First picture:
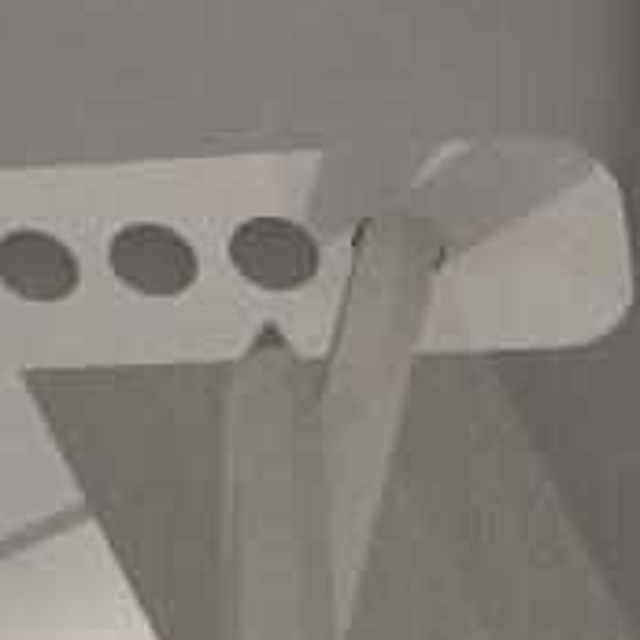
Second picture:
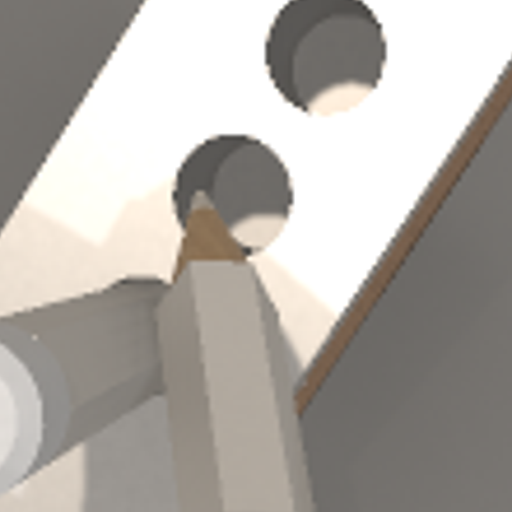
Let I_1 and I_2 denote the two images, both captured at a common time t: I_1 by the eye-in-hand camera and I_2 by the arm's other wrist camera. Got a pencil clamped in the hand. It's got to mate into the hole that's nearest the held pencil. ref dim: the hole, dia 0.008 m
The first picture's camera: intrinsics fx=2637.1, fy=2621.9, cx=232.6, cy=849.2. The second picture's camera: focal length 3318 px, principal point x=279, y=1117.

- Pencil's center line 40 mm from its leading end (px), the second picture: x=245, y=498
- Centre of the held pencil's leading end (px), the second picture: x=200, y=195
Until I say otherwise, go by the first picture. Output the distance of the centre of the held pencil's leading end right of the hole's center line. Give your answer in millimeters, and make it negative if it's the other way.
1.3
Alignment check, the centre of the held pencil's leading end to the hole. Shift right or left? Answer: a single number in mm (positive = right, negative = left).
-1.3
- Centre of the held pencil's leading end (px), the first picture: x=269, y=323
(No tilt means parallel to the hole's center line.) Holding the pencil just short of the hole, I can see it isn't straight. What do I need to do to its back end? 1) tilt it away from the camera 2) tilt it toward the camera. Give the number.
1
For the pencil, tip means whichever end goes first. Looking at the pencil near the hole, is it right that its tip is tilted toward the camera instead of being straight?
No
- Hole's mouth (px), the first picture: x=273, y=253
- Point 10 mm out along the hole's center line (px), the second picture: x=222, y=196
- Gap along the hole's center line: 7.8 mm
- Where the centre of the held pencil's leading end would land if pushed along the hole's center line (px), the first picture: x=286, y=265
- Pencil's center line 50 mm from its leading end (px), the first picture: x=276, y=547
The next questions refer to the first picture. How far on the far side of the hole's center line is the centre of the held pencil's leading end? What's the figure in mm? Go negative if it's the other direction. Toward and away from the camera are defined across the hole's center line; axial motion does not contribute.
0.9
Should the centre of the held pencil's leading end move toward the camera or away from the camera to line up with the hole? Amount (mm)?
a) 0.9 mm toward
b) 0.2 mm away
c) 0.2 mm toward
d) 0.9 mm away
a
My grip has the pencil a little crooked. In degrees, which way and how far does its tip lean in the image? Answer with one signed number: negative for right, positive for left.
5°
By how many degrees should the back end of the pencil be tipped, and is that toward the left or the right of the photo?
5°, toward the left.
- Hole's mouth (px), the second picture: x=232, y=196
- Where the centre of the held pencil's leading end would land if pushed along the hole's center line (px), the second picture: x=209, y=195
